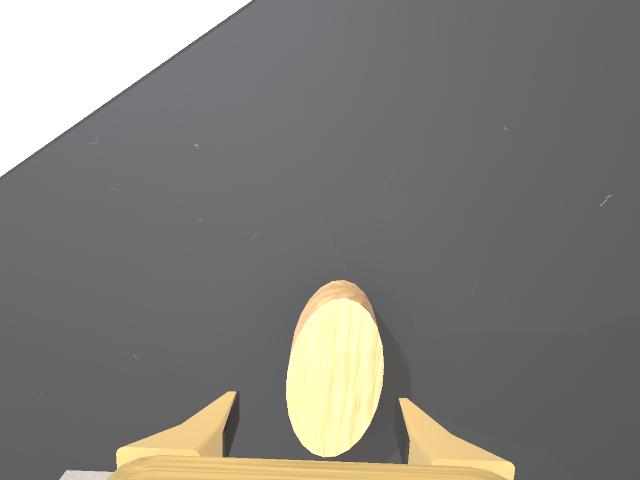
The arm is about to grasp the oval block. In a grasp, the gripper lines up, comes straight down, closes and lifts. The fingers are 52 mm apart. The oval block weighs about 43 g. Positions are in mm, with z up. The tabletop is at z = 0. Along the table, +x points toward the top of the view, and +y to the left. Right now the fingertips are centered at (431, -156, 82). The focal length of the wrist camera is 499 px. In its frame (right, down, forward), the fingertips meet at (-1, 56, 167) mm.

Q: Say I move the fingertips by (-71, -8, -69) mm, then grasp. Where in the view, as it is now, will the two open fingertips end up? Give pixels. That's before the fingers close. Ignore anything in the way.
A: (284, 459) and (388, 463)

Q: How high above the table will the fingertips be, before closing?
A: 13 mm

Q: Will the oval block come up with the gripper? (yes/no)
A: no
